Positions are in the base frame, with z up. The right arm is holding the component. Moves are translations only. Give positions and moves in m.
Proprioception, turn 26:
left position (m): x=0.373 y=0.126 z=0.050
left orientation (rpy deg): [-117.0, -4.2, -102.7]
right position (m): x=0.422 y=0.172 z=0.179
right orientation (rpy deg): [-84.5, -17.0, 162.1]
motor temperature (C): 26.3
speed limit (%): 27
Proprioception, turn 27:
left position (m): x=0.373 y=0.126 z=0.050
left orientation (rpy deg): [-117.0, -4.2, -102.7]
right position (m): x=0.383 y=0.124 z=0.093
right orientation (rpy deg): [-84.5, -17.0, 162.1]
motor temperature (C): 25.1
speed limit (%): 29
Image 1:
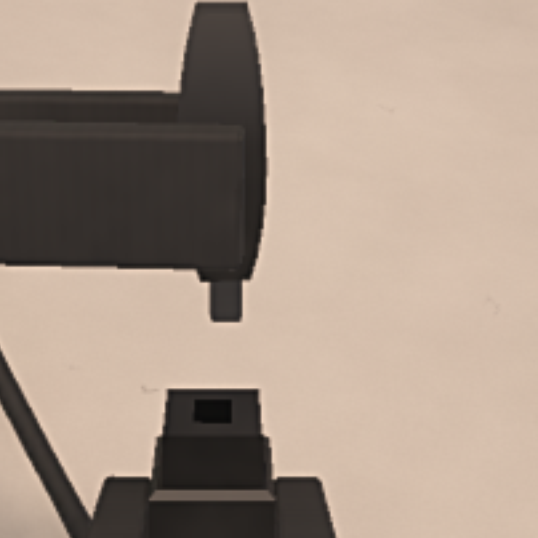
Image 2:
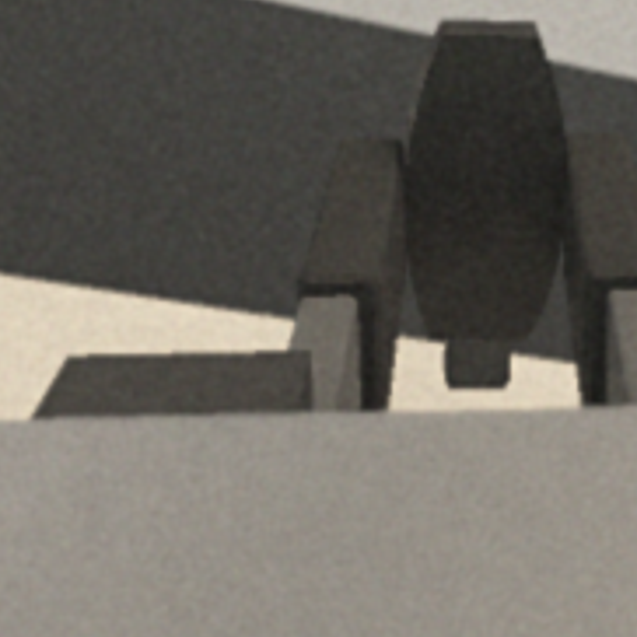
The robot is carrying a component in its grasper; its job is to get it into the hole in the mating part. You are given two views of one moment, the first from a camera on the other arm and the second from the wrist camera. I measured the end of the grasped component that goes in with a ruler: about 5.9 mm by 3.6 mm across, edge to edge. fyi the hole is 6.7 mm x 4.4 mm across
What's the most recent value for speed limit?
29%
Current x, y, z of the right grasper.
x=0.383 y=0.124 z=0.093
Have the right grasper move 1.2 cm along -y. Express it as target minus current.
x=0.000 y=-0.012 z=0.000
